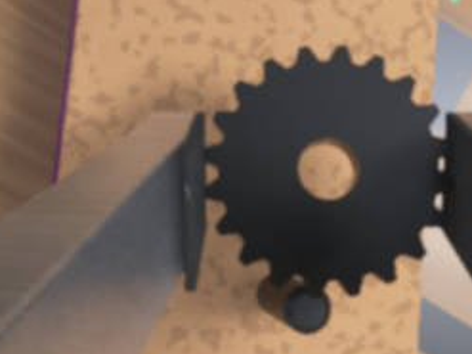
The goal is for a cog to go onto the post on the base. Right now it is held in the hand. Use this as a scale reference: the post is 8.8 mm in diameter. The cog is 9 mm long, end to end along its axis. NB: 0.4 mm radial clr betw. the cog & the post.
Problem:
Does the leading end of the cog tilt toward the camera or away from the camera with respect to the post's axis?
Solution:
Away

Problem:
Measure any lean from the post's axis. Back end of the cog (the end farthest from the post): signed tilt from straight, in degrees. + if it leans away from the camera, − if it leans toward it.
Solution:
-11°
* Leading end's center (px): [324, 172]
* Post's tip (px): [309, 310]
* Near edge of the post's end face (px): [293, 307]
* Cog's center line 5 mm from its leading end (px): [326, 170]
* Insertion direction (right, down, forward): [-0.19, 0.11, 0.98]
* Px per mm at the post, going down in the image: 5.9
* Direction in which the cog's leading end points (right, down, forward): [0.00, 0.14, 0.99]
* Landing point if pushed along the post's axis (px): [313, 174]
